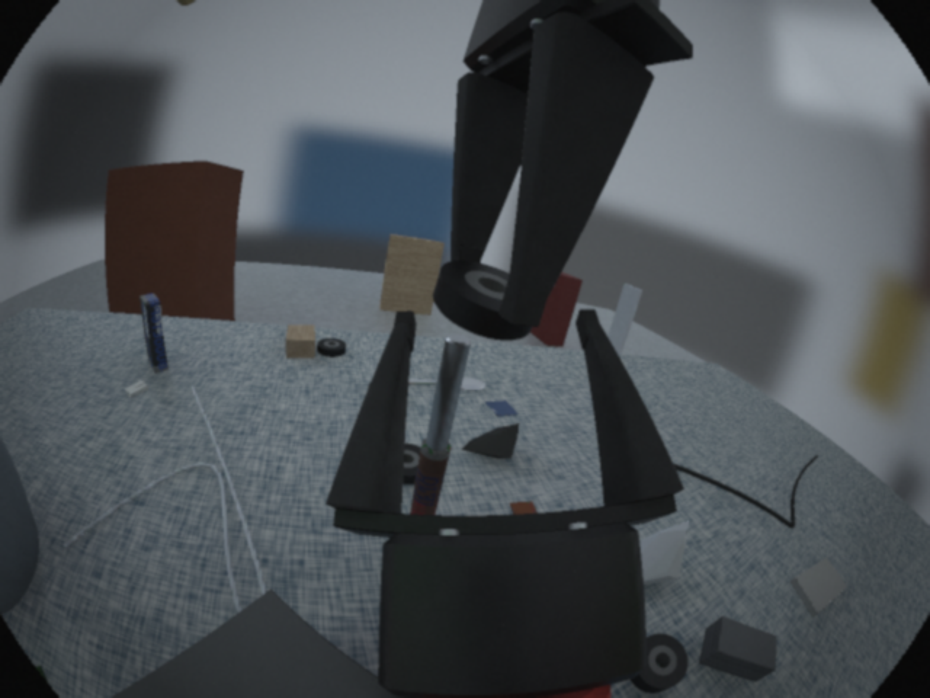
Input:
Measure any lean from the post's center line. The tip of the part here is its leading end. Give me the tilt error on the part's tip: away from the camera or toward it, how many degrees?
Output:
Away from the camera, 13°

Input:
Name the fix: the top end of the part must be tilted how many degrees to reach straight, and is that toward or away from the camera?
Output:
13 degrees away from the camera

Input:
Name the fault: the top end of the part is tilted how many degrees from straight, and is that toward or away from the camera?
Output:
13 degrees toward the camera

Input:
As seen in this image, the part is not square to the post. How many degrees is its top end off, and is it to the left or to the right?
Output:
8 degrees, to the right

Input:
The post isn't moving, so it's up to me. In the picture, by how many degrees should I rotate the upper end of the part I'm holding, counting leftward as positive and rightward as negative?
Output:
8°

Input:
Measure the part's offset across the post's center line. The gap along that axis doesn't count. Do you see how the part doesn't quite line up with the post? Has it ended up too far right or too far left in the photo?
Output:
It's ended up too far right.

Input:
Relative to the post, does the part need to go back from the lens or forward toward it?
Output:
Back from the lens, 6.6 mm.
